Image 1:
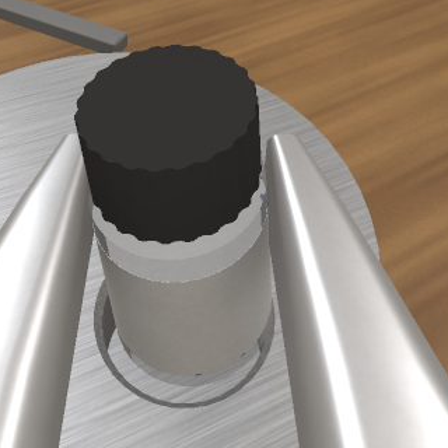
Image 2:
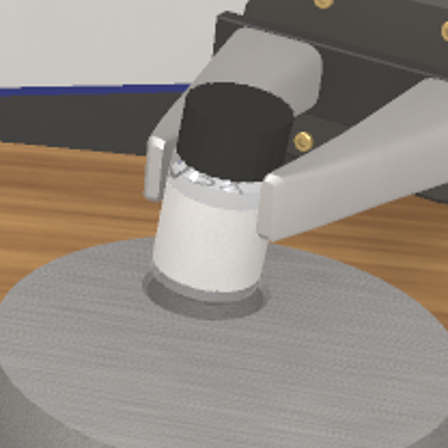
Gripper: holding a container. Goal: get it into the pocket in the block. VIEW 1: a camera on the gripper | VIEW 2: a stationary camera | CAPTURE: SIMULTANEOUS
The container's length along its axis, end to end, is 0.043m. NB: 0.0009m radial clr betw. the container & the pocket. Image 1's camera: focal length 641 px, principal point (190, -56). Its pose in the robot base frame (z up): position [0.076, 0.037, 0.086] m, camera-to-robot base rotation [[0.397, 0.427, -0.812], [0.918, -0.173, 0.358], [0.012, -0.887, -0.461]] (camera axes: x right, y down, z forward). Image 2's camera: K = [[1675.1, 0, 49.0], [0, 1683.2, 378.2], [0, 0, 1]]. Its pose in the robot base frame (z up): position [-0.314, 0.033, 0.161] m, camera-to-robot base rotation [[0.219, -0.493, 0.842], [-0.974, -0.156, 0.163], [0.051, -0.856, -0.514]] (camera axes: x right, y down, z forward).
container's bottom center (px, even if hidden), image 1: (194, 310)
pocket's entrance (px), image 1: (184, 309)
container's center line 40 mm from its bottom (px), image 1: (168, 116)
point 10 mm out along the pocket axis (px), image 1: (185, 267)
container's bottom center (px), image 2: (202, 280)
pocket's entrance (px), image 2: (205, 288)
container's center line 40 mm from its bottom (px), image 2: (237, 117)
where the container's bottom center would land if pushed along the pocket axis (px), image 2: (202, 285)
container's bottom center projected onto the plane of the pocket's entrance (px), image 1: (194, 314)
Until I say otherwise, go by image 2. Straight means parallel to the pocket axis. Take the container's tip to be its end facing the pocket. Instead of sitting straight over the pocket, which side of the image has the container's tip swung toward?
Left
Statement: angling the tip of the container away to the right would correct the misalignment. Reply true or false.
true
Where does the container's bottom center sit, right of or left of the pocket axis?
left
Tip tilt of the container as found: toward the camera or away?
As found, the tip is tilted 2° away from the camera.
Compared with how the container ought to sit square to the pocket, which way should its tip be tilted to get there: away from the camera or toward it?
Toward it
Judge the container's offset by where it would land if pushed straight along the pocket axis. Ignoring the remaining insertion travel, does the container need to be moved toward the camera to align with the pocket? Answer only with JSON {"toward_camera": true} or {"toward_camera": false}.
{"toward_camera": true}
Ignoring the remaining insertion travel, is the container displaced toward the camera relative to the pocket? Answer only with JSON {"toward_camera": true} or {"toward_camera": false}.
{"toward_camera": false}
